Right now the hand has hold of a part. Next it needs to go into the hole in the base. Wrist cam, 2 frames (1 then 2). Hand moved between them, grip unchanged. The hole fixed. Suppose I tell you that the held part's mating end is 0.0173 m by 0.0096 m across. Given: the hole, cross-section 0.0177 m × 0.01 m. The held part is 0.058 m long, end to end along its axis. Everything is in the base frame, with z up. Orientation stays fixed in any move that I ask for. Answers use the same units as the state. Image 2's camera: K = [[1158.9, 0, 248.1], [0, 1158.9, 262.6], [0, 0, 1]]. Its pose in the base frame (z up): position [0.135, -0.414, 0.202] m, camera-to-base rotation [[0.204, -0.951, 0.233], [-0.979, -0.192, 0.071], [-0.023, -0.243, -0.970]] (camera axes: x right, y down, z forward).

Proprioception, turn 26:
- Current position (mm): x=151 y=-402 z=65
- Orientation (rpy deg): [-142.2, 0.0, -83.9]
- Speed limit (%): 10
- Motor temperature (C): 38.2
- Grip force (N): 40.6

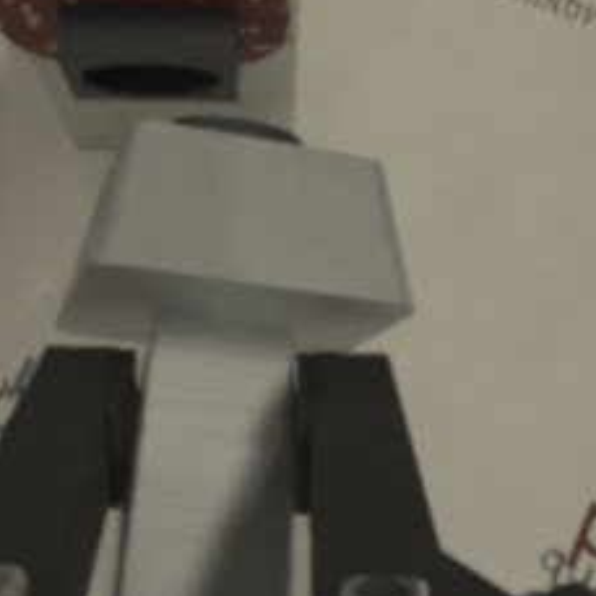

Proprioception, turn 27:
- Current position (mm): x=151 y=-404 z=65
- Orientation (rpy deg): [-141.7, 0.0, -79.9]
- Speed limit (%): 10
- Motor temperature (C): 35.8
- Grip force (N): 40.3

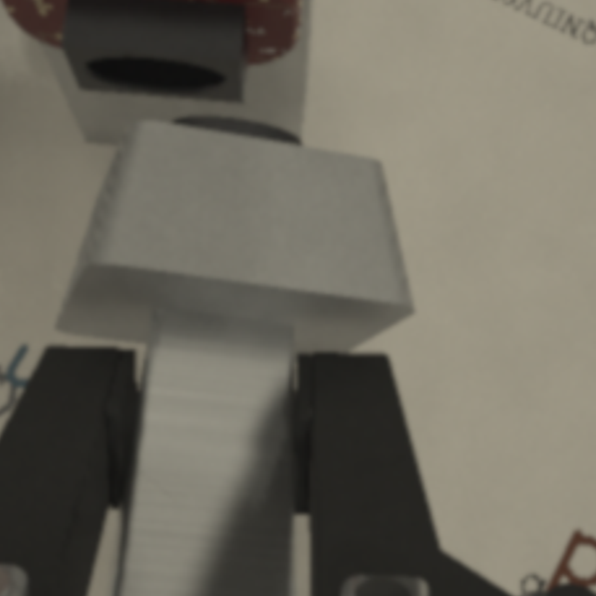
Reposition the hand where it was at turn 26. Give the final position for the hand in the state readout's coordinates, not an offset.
x=151 y=-402 z=65
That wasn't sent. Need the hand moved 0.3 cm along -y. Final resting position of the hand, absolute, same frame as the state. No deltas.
x=151 y=-407 z=65
